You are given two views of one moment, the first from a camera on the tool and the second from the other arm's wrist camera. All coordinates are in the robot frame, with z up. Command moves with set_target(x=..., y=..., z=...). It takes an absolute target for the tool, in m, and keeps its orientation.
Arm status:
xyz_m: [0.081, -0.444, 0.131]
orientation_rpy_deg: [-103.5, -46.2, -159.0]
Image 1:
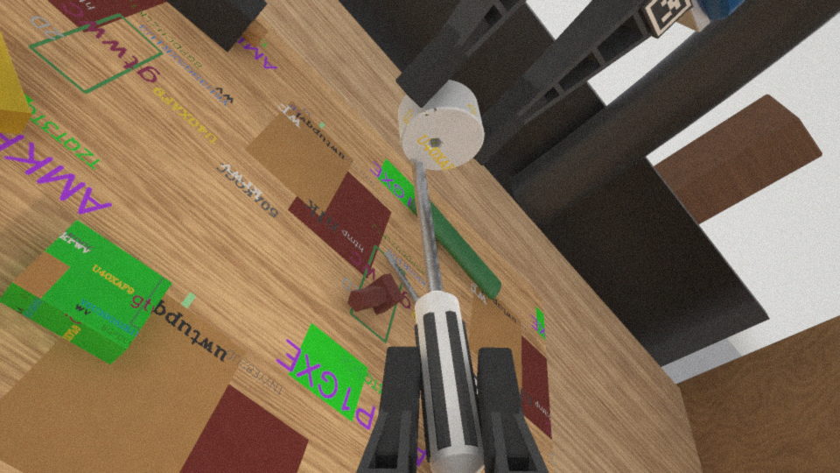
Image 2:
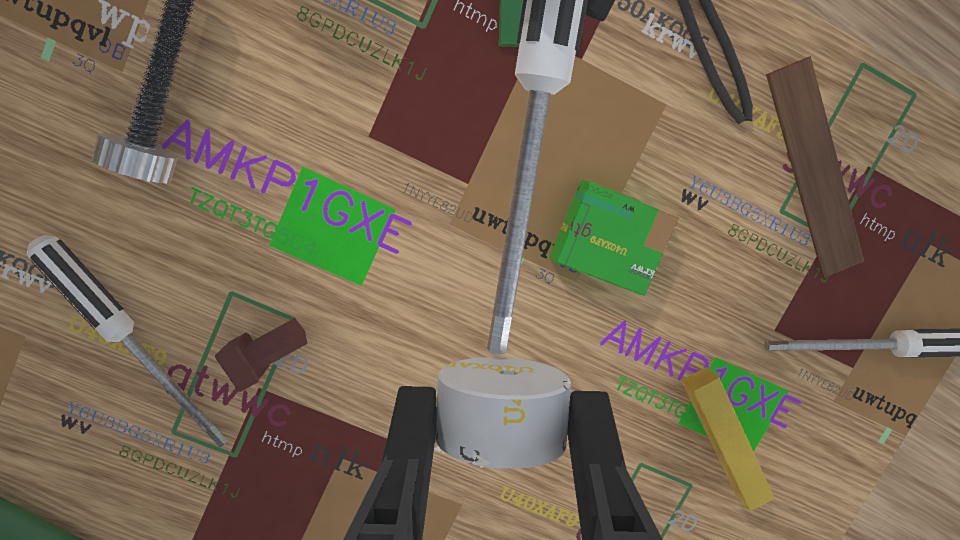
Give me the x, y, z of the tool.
[0.081, -0.444, 0.131]
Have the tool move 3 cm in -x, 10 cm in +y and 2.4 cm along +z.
set_target(x=0.051, y=-0.344, z=0.155)
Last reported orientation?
[-103.5, -46.2, -159.0]
